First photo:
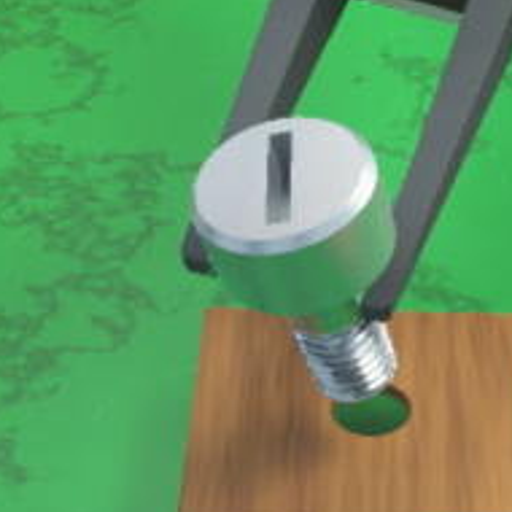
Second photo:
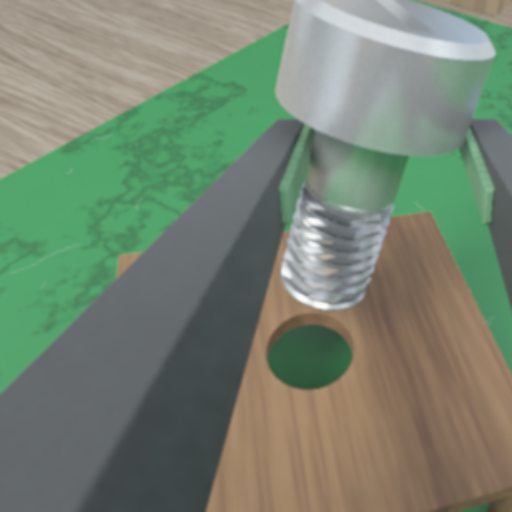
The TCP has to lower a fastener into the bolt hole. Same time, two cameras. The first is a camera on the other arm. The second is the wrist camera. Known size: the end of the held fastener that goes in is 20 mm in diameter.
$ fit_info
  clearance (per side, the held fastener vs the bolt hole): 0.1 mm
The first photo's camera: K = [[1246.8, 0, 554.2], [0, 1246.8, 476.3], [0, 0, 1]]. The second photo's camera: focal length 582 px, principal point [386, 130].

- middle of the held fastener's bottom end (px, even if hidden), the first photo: [356, 371]
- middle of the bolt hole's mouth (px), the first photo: [371, 408]
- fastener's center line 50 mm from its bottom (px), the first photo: [296, 221]
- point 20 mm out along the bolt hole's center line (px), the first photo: [371, 347]
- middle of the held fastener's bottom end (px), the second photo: [323, 282]
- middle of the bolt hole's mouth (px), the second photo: [310, 349]
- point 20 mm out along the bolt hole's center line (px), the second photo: [311, 291]
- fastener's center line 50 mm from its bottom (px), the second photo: [382, 73]
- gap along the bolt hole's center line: 17 mm
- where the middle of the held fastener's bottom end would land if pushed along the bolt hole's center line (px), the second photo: [322, 329]
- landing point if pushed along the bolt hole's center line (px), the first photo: [356, 421]
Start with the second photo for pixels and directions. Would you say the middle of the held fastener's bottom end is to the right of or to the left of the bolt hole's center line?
right
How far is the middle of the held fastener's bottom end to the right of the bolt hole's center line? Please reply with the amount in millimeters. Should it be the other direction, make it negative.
3
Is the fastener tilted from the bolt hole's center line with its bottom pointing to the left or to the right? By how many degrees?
left, 12°
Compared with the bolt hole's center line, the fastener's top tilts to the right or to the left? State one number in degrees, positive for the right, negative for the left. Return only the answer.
12
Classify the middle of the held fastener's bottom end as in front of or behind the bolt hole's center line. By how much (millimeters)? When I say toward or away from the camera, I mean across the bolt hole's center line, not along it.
behind, 5 mm
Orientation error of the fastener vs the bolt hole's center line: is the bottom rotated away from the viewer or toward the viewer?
toward
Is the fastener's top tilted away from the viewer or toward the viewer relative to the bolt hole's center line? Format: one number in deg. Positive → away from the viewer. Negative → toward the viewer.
11
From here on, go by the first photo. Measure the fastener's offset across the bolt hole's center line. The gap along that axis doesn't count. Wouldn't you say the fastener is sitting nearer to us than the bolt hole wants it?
Yes
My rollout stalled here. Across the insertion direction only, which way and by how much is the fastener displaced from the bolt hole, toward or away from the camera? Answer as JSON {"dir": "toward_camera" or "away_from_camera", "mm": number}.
{"dir": "toward_camera", "mm": 5}
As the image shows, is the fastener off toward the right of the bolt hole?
No
